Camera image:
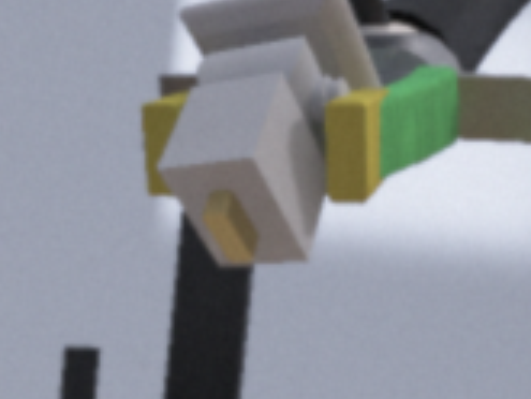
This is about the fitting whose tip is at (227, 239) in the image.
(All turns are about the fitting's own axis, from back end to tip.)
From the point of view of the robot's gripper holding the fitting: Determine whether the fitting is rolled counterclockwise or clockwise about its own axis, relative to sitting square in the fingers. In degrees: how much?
10 degrees clockwise
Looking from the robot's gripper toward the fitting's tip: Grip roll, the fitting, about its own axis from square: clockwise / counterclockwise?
Clockwise
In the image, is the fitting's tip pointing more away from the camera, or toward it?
Toward
